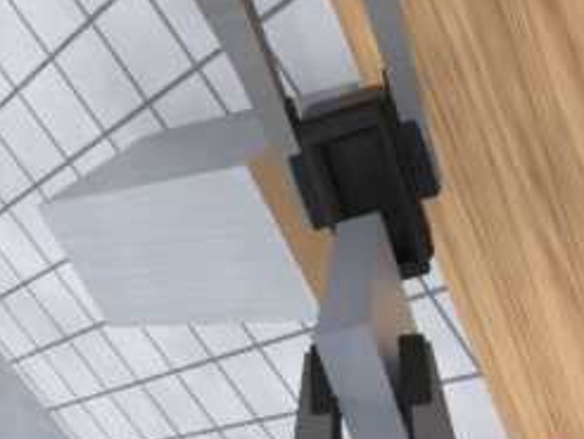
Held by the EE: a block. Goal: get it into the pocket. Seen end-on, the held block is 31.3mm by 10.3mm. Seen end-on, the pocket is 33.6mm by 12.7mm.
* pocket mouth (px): (367, 208)
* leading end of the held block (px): (377, 277)
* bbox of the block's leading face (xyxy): [336, 211, 417, 339]
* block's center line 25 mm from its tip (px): (374, 323)
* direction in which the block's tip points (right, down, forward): [0.03, -0.40, 0.92]
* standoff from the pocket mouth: 7.6 mm
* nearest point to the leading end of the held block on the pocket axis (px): (367, 218)
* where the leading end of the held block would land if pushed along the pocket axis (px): (377, 265)

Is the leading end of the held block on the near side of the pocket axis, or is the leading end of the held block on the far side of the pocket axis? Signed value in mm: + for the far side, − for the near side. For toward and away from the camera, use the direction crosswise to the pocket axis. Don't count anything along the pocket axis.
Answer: +14.6

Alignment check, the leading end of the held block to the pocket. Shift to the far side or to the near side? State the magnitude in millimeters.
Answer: 14.6 mm to the near side

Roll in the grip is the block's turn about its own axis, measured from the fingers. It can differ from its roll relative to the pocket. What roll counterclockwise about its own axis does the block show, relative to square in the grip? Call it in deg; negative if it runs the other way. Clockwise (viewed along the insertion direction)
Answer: +12

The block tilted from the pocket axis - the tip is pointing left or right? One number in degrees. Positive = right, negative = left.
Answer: +2

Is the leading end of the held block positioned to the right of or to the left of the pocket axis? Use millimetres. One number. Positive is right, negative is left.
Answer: +2.8

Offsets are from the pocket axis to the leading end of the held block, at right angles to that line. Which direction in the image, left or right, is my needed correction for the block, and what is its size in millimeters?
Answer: Left, 2.8 mm

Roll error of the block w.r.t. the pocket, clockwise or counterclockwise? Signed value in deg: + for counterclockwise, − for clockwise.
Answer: 0
